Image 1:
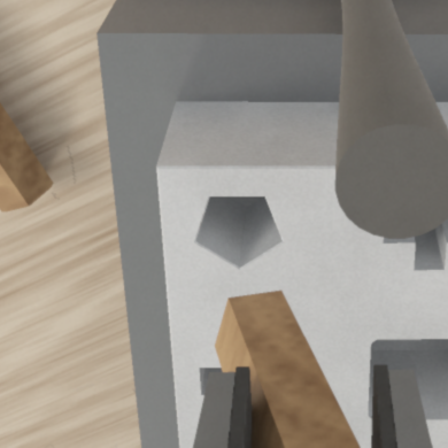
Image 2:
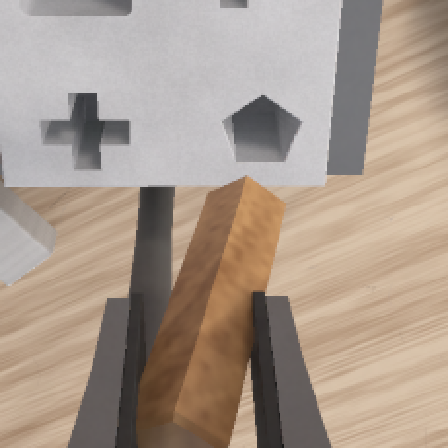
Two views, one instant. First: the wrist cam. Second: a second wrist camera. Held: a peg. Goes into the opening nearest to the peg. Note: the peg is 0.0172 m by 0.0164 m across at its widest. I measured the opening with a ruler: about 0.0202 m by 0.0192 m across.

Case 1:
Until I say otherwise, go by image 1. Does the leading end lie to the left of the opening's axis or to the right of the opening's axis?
Right

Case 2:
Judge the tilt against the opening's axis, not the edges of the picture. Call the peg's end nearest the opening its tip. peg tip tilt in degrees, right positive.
-13

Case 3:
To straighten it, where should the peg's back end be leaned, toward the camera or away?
It should be leaned away from the camera.

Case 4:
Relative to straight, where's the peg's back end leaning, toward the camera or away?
It's leaning toward the camera.
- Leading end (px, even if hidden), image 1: (255, 324)
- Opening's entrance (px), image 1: (238, 229)
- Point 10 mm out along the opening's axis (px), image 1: (235, 253)
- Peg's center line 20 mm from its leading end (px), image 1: (277, 377)
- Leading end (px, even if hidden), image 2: (247, 204)
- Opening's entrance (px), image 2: (261, 132)
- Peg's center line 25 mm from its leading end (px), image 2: (223, 288)
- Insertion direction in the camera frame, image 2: [-0.02, -0.47, 0.88]
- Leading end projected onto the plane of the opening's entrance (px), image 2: (239, 129)
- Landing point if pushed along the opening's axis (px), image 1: (262, 233)

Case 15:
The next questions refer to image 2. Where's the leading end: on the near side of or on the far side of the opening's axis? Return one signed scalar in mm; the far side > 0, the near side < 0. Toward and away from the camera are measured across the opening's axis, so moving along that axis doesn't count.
-2
